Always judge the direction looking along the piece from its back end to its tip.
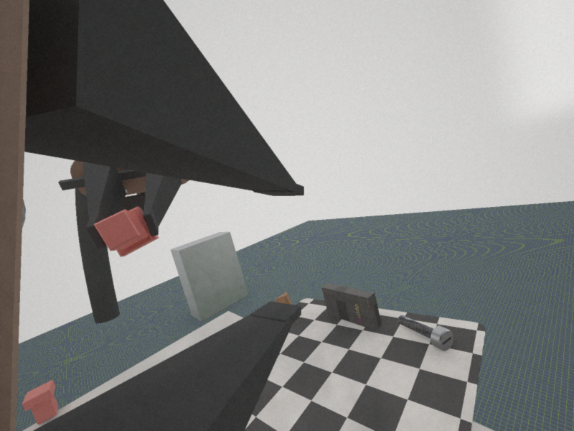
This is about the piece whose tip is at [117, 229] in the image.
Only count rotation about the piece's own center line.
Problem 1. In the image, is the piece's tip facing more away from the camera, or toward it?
Toward

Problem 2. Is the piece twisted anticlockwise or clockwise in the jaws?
Clockwise
